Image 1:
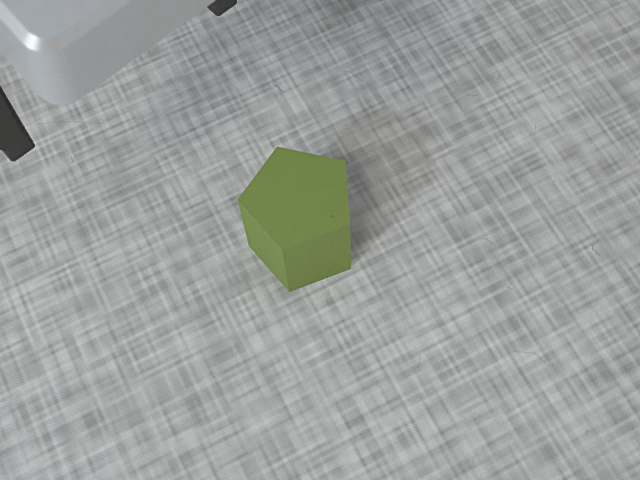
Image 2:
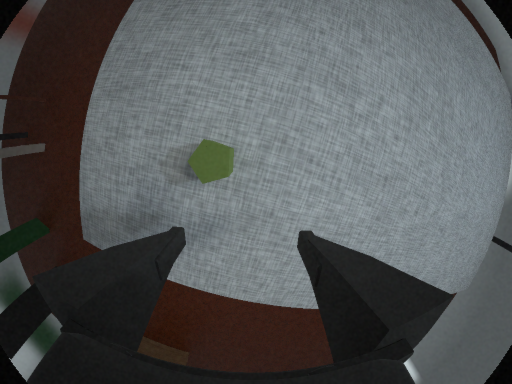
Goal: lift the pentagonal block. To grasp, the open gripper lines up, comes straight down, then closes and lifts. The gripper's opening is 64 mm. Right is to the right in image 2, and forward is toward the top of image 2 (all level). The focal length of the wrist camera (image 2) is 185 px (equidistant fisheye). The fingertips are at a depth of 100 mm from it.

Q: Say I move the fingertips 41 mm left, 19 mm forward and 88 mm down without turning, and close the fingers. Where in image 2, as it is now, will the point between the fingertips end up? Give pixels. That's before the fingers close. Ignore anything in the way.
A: (205, 179)

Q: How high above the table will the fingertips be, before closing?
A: 18 mm

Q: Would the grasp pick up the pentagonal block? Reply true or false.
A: true

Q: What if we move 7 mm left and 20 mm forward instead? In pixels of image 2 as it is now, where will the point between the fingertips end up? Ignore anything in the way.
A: (226, 205)

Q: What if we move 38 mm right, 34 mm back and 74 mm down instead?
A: (284, 233)
